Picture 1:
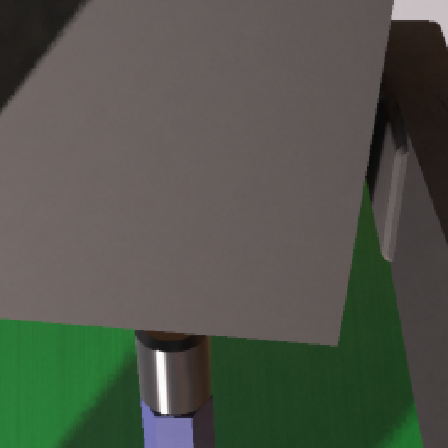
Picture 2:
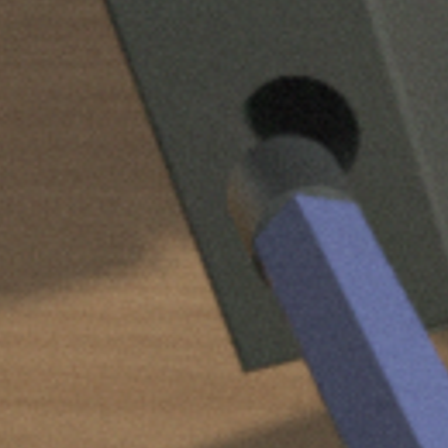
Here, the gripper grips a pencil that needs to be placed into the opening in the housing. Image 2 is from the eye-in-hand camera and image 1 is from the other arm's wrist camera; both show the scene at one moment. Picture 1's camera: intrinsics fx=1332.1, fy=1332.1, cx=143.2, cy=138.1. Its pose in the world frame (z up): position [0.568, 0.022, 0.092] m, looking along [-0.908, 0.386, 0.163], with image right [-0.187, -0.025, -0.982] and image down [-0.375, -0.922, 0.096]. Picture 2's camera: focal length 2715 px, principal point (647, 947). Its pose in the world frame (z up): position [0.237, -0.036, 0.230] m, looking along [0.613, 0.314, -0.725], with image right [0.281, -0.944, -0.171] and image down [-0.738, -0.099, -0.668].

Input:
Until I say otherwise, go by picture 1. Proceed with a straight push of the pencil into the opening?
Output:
Not yet. Tilt the pencil's rear end 2° left and 16° farther from the camera, pivoting on its leading end. Then guide it straight in.
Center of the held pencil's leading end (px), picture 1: (171, 321)
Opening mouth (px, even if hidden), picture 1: (171, 267)
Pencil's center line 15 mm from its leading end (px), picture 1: (177, 408)
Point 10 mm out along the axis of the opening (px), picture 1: (171, 314)
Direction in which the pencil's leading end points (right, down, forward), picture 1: [-0.06, -0.84, -0.54]
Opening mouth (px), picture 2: (299, 135)
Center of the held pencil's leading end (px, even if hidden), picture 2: (284, 189)
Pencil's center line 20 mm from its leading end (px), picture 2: (334, 289)
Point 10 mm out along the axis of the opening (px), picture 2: (288, 181)
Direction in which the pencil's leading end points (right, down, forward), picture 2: [-0.29, -0.59, 0.76]
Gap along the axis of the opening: 11.7 mm
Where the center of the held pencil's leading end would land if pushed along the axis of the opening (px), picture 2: (297, 134)
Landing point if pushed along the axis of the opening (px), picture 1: (171, 266)
